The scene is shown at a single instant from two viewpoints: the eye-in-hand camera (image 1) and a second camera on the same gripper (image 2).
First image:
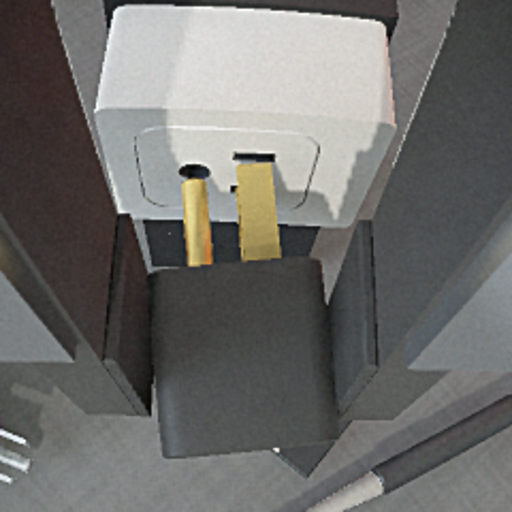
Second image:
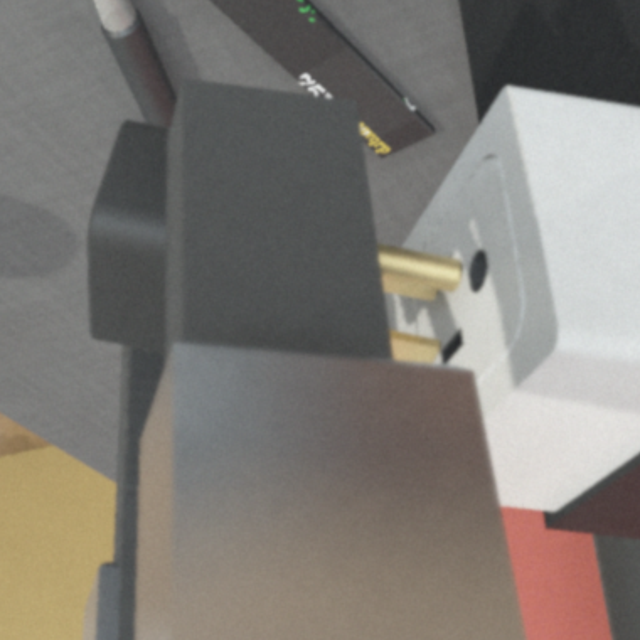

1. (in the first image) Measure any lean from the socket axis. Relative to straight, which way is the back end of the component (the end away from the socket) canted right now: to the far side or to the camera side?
Far side
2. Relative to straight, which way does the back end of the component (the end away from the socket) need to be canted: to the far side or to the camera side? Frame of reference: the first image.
Camera side
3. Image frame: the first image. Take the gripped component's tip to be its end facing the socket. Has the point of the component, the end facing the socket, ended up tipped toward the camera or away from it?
Toward the camera
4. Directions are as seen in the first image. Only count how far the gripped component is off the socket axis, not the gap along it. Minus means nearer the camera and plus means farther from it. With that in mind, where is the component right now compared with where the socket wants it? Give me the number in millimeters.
-1.6 mm
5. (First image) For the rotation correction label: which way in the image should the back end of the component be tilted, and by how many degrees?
Left, 7°
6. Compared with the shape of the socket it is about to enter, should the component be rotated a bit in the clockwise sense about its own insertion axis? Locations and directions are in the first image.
Yes
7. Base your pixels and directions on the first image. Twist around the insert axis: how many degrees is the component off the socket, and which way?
2°, counterclockwise
